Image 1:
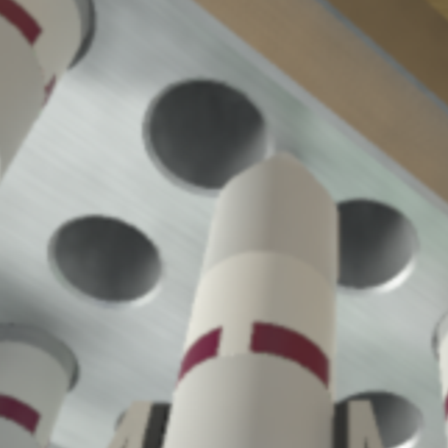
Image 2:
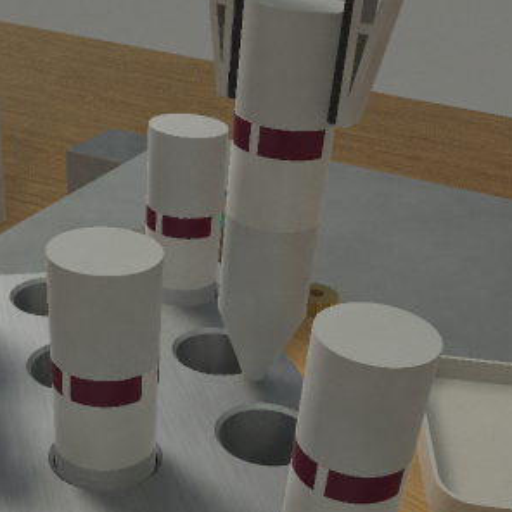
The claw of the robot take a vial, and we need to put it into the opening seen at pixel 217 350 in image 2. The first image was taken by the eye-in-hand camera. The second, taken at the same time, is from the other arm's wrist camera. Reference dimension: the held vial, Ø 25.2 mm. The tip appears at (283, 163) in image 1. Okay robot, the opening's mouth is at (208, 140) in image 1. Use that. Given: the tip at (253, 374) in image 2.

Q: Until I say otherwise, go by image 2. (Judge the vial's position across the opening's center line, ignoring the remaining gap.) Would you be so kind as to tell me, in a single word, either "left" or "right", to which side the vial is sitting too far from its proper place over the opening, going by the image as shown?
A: right

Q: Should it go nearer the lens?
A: No

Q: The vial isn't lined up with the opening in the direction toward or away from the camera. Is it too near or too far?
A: Too near

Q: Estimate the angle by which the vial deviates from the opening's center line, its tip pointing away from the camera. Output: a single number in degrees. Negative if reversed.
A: 0

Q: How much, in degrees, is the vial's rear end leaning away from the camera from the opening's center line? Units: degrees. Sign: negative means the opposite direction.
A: 0
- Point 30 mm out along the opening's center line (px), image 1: (188, 215)
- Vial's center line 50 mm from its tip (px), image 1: (266, 304)
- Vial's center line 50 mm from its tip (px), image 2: (272, 217)
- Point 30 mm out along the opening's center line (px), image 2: (225, 262)
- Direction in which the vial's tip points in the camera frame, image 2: [-0.10, 0.82, 0.57]
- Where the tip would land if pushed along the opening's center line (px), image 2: (253, 375)
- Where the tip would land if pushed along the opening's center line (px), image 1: (283, 163)

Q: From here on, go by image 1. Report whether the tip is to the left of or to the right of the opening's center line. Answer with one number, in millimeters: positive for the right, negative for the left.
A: 17.0

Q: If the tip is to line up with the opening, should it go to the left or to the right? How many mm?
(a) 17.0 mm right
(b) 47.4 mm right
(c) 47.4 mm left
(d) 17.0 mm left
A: d
